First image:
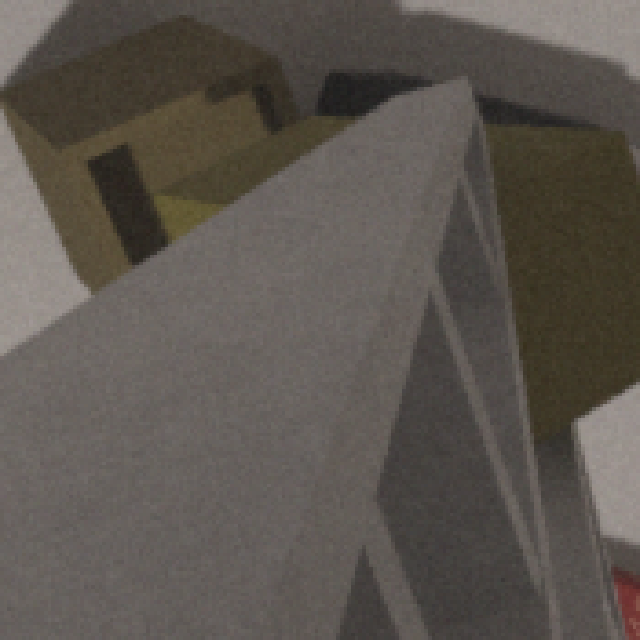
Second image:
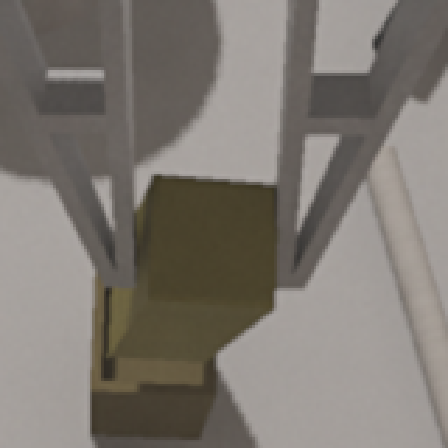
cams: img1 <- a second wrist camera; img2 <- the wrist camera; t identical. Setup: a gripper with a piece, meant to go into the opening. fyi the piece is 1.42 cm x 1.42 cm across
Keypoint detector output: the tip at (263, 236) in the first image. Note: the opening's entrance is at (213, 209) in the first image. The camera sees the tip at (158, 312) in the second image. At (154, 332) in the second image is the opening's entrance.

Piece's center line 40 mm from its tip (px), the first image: (520, 284)
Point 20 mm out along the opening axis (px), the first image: (285, 263)
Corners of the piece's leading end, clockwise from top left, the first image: (159, 197), (301, 127), (362, 272), (225, 346)
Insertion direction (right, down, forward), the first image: [-0.39, -0.23, 0.89]
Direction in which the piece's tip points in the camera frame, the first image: [-0.48, -0.09, 0.87]
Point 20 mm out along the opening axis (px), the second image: (161, 289)
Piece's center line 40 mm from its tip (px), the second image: (205, 252)
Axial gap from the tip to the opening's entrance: 12.0 mm
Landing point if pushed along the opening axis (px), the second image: (154, 337)
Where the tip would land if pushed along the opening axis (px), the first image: (222, 205)

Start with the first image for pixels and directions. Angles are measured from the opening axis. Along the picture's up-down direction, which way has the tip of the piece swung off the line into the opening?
Downward

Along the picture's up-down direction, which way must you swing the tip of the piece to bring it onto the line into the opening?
Upward

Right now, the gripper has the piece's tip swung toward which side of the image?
Left

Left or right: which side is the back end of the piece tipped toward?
Right

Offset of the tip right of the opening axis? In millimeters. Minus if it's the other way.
0.7

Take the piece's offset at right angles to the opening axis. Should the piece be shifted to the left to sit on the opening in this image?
Yes

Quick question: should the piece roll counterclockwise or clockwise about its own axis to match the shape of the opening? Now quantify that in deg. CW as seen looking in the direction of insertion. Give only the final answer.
0.0°
